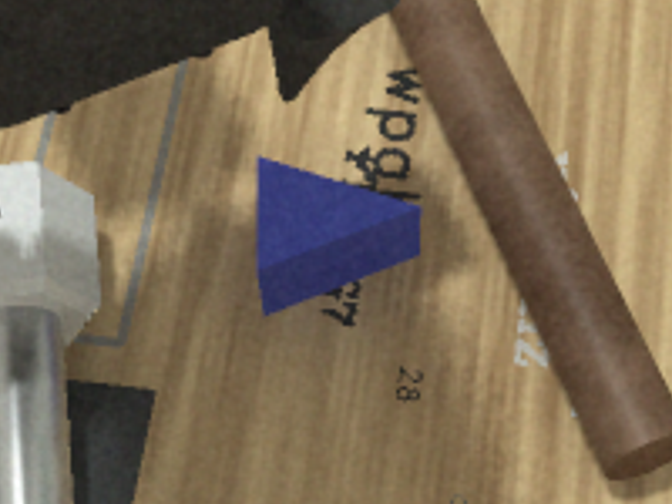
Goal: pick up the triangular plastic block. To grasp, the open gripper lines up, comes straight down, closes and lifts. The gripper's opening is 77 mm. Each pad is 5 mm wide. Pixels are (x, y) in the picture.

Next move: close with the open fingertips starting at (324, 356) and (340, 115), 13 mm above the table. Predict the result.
It's held firmly, and lifts cleanly.
